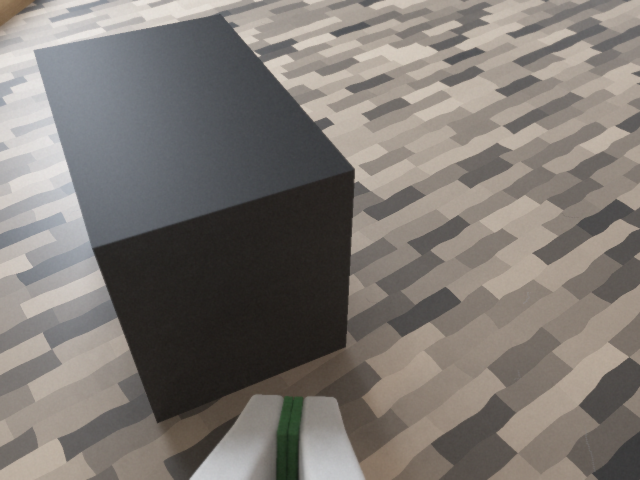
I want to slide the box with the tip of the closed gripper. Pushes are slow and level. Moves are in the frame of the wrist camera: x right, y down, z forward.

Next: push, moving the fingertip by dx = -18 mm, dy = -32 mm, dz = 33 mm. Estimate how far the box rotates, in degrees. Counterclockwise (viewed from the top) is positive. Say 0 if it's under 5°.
0

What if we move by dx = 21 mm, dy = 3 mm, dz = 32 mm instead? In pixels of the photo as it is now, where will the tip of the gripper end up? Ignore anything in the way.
[362, 408]

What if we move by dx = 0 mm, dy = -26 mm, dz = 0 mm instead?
[293, 337]
